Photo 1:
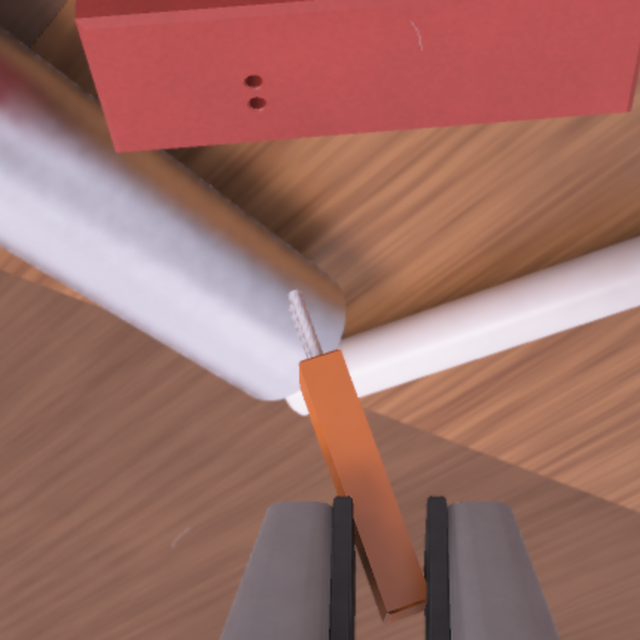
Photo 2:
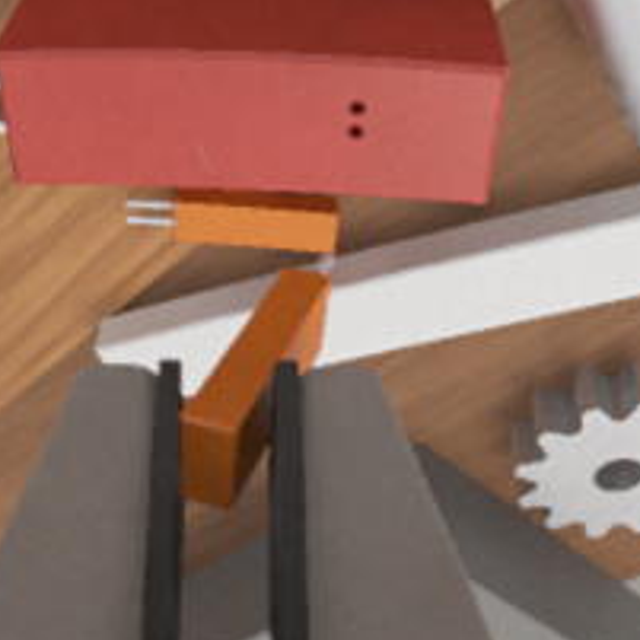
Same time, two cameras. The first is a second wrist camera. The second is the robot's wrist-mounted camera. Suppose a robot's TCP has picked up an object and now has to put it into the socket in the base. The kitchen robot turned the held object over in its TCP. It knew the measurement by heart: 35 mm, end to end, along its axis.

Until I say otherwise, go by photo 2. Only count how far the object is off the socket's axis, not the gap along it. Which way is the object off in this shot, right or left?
It's off to the left.
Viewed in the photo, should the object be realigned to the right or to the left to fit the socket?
Right
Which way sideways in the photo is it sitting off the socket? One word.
left
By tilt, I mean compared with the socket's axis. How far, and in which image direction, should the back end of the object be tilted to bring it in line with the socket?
14° to the right
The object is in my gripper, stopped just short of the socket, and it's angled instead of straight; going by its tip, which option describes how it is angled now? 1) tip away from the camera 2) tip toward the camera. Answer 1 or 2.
1
